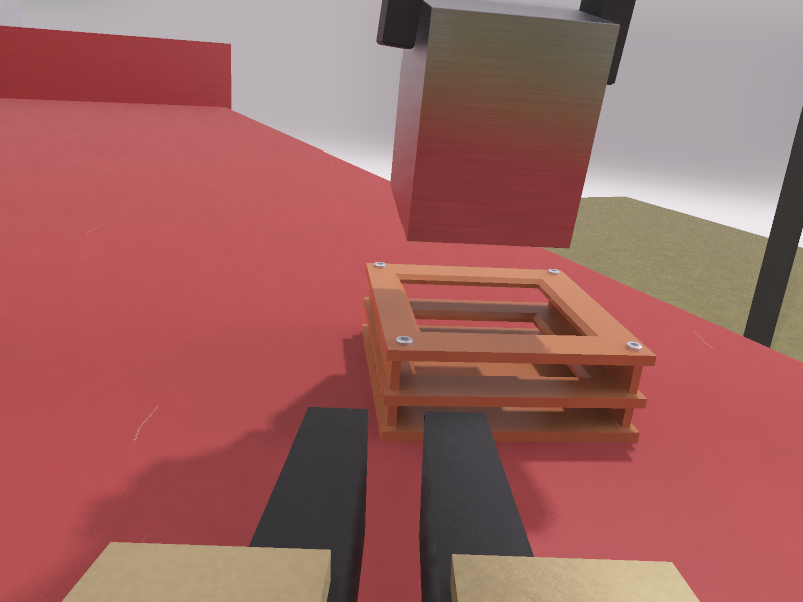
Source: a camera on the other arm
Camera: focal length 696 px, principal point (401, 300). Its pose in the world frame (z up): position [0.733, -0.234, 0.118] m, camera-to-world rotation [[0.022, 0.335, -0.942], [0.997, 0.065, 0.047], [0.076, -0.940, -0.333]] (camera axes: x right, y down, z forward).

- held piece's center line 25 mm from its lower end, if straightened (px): (480, 142)

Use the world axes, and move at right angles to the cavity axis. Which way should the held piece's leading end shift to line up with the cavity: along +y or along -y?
+y

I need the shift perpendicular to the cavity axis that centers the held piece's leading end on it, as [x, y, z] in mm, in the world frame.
[-4.0, 9.8, 0.0]
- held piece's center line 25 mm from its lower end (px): (483, 145)
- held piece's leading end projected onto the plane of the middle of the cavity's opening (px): (462, 303)

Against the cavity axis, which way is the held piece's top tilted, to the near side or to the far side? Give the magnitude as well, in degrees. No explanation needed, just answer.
8° to the near side

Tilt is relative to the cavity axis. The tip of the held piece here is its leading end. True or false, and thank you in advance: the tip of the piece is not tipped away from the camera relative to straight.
False
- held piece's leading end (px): (472, 213)
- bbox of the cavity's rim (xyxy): [400, 275, 591, 334]

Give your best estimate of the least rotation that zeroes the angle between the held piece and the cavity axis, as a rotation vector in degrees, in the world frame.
[1, -9, 0]

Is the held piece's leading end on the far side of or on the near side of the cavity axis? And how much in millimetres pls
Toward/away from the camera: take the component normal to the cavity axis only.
5.6 mm to the near side

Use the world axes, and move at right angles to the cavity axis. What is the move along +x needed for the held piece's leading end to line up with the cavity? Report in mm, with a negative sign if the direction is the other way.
-4.0
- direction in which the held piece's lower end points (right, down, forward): [-0.09, 0.88, 0.47]

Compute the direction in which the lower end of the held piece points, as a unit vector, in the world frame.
[-0.15, -0.02, -0.99]

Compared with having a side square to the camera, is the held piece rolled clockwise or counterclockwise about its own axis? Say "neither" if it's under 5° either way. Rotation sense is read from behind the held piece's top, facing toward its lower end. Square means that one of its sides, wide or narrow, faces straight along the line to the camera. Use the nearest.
counterclockwise
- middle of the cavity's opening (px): (487, 301)
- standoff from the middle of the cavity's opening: 34.3 mm
